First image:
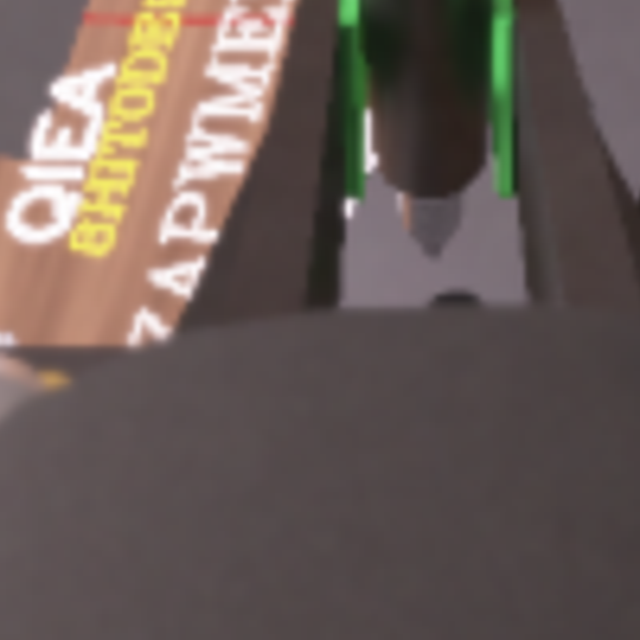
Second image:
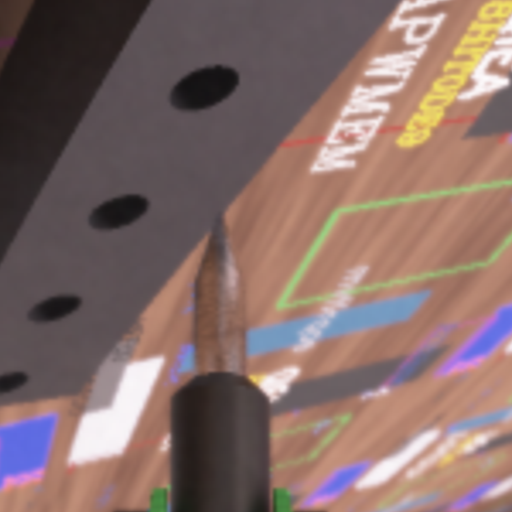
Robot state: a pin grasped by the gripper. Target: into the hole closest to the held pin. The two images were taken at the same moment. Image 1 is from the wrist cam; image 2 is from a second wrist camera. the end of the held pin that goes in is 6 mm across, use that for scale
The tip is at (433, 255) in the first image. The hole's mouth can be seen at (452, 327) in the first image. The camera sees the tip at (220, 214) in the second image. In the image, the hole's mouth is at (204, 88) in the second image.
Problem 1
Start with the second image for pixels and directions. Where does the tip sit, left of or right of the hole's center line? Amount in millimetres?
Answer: 3.7 mm left
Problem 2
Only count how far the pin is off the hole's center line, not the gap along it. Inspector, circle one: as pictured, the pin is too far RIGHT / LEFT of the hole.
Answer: Left
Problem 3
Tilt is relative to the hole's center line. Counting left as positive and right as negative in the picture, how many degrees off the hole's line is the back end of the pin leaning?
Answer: 19°
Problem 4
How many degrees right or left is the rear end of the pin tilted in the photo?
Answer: 19° left.
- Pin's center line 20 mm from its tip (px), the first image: (430, 158)
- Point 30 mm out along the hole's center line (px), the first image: (349, 209)
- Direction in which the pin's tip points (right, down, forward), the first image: [0.07, 0.59, 0.80]
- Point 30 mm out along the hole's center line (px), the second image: (293, 307)
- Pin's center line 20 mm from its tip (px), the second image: (220, 382)
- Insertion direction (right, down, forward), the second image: [-0.33, -0.91, 0.27]
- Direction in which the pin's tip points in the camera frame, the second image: [0.00, -0.96, 0.27]
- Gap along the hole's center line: 16.3 mm
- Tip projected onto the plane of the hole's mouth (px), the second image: (175, 99)
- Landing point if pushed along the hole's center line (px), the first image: (484, 317)
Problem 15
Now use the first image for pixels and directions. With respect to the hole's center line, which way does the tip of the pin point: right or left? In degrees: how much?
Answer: 19° left
